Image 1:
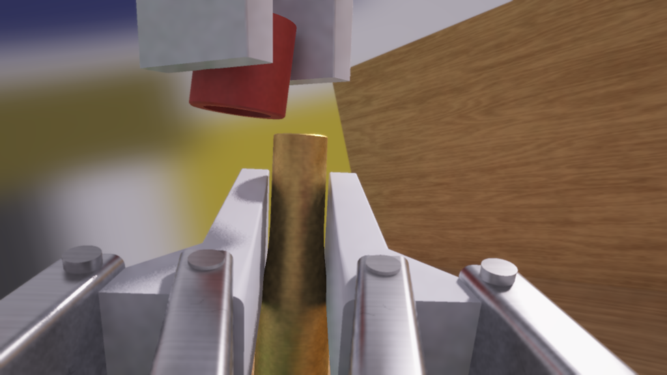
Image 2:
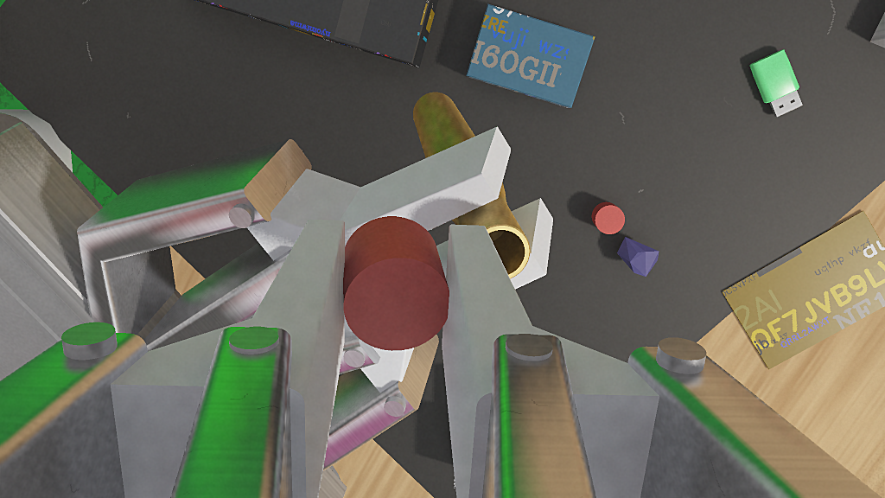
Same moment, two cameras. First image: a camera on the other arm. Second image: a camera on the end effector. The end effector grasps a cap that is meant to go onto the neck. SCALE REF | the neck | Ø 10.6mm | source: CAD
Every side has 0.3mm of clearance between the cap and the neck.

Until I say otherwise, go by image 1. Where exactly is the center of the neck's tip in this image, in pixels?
(300, 135)

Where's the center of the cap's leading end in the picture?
(237, 111)

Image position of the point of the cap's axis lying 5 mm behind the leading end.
(241, 81)

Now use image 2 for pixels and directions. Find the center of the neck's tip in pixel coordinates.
(500, 253)

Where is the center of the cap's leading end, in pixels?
(390, 259)

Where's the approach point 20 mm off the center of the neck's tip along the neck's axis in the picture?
(524, 304)

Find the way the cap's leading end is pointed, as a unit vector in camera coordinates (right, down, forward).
[-0.14, -0.44, 0.89]

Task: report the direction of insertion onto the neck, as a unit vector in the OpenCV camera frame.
[-0.10, -0.37, 0.93]

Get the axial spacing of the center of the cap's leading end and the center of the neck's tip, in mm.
2.3 mm

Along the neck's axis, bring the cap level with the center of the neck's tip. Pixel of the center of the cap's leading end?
(390, 254)

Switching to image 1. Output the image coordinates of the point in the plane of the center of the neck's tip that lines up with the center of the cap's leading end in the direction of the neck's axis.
(237, 125)

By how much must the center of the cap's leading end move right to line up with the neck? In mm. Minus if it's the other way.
+11.4

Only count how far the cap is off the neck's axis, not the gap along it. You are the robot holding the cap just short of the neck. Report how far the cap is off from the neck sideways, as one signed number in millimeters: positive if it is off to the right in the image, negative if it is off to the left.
-11.4 mm

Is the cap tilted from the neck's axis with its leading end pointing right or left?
Left

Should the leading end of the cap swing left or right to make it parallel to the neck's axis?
Right

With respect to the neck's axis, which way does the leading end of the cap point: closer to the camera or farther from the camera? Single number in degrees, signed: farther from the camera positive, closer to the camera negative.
+1

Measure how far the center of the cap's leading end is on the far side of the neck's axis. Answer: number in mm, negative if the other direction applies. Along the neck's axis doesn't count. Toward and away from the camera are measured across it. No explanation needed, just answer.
-14.9

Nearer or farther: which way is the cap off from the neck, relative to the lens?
Nearer

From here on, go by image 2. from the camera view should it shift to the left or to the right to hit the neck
to the right
